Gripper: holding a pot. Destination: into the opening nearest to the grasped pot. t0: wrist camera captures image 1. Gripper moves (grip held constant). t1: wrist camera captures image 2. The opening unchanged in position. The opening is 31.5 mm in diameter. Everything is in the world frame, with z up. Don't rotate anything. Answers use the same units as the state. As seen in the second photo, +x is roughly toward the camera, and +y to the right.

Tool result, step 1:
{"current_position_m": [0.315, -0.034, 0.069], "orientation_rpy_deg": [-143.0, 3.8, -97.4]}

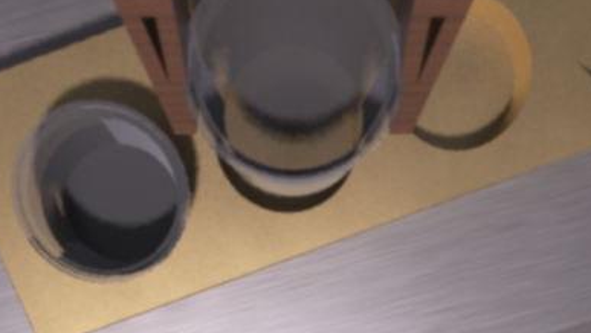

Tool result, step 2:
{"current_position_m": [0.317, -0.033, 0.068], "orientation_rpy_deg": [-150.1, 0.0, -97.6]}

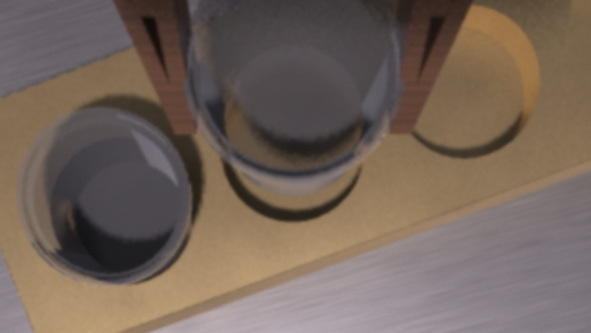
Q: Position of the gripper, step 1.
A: [0.315, -0.034, 0.069]
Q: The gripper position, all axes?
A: [0.317, -0.033, 0.068]
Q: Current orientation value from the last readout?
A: [-150.1, 0.0, -97.6]
